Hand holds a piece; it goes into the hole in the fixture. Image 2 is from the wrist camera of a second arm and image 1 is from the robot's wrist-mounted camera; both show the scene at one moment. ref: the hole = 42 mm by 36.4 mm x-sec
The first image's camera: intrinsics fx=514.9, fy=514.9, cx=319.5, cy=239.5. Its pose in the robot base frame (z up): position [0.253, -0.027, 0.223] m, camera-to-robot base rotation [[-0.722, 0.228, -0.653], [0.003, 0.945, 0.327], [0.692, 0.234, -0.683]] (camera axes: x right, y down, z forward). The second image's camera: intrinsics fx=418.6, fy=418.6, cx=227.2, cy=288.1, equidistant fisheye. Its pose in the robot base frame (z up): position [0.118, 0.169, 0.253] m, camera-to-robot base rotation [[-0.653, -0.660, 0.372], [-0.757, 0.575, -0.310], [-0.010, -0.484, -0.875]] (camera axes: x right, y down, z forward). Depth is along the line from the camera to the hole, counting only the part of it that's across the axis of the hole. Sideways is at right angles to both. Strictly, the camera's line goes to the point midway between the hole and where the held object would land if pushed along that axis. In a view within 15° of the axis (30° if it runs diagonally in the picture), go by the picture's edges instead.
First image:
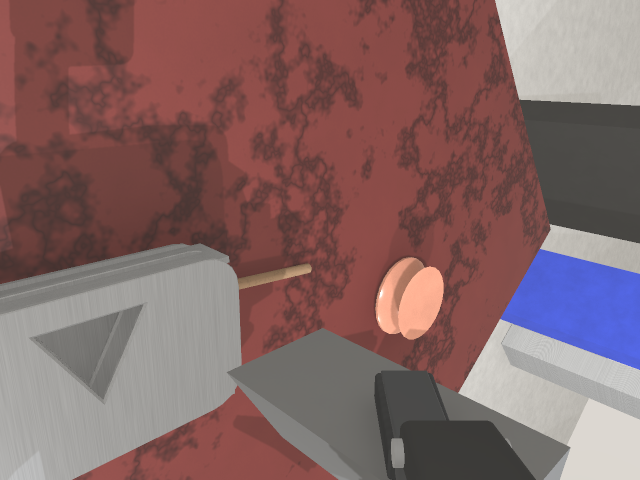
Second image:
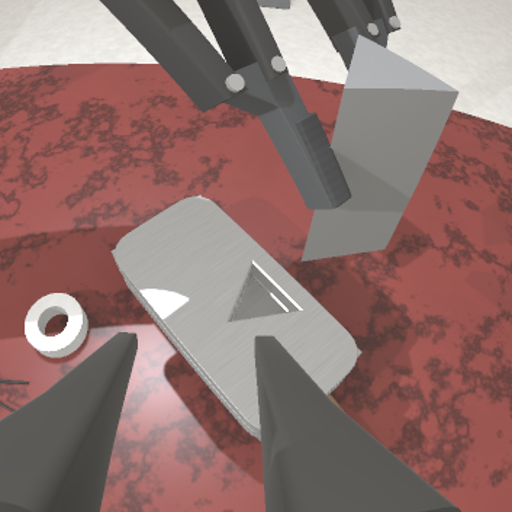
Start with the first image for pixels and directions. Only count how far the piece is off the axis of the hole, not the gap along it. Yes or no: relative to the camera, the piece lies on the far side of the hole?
Yes

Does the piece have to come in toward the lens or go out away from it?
in

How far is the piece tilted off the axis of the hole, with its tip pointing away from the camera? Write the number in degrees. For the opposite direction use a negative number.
1

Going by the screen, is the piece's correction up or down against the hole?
The correction is down on the screen.
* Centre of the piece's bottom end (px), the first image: (279, 379)
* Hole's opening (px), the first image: (97, 348)
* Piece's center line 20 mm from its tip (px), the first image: (323, 407)
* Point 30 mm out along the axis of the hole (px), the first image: (130, 380)
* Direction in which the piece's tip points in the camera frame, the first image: [-0.69, -0.21, 0.69]
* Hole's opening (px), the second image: (260, 296)
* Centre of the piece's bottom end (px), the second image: (336, 234)
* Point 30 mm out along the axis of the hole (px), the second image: (263, 270)
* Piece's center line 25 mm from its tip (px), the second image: (349, 194)
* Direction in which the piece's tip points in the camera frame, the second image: [0.00, 0.50, 0.87]
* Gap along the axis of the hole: 80.2 mm
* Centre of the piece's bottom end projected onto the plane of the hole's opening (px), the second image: (307, 315)
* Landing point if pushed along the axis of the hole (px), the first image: (158, 299)
